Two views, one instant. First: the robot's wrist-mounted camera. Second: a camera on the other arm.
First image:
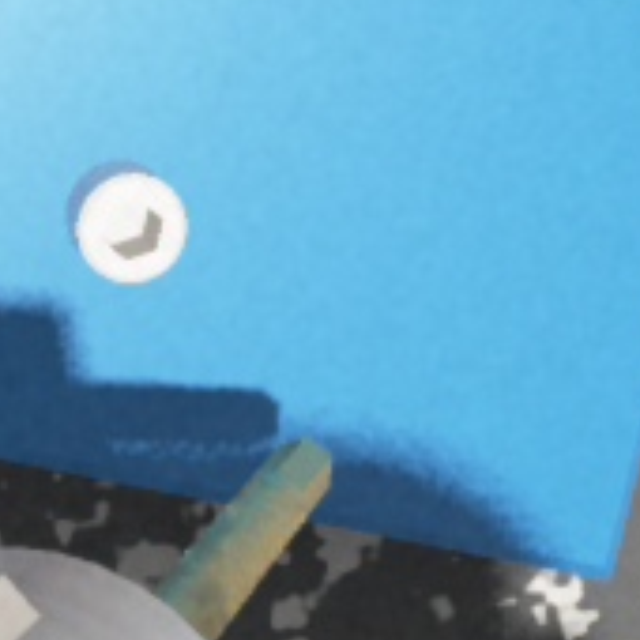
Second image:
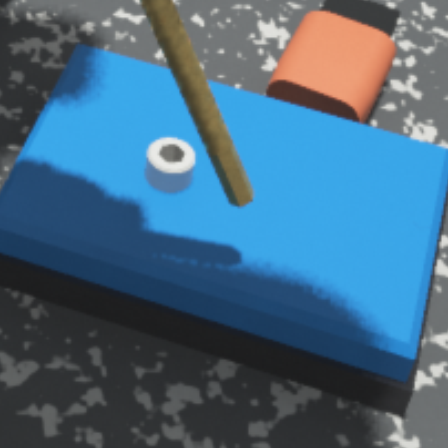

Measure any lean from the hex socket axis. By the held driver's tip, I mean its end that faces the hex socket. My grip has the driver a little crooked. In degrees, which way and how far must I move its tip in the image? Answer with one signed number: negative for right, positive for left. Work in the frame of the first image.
26.6°

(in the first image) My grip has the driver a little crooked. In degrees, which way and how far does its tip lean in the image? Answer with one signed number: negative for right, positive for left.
-26.6°

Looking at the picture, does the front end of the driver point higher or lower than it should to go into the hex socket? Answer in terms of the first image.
lower

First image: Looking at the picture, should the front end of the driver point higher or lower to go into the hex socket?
higher

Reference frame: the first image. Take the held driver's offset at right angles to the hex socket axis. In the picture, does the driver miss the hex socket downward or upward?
It misses downward in the picture.

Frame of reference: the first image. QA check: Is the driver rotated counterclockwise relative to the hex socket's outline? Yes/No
Yes

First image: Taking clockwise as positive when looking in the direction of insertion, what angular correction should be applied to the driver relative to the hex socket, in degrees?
8.7°

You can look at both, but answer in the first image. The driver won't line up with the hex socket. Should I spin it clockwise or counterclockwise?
Spin it 8.7° clockwise.

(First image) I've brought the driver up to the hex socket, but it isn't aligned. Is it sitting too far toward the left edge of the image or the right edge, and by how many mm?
The right edge, 10 mm

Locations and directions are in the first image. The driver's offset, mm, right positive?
10 mm

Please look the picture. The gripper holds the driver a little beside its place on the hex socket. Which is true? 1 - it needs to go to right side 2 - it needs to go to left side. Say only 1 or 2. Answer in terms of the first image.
2
